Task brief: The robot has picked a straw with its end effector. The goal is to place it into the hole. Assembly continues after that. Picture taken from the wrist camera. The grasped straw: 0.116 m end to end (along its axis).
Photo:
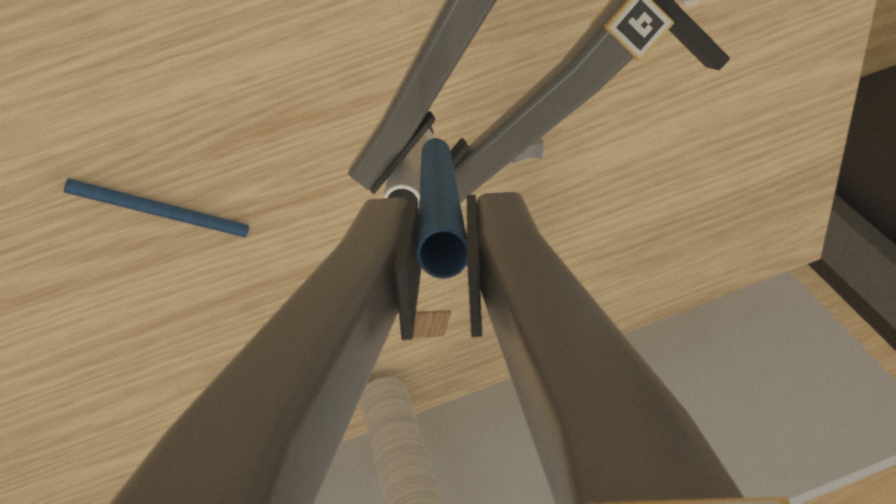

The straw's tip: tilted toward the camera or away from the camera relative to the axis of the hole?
Away
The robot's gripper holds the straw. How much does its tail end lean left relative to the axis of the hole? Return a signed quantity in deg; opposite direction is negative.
-1
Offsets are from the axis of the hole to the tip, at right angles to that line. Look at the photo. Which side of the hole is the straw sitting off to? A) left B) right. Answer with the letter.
B
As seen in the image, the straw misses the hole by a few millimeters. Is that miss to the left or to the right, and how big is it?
To the right, 9.2 mm
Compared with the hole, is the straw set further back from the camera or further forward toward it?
Further forward
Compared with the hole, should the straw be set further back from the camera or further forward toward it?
Further back
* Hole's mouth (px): (402, 203)
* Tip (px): (435, 152)
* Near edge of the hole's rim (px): (403, 188)
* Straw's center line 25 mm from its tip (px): (436, 165)
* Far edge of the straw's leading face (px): (434, 166)
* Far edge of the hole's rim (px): (400, 218)
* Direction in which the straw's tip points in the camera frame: [-0.03, -0.28, 0.96]
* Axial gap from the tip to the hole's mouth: 1.5 mm
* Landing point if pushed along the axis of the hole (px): (435, 151)
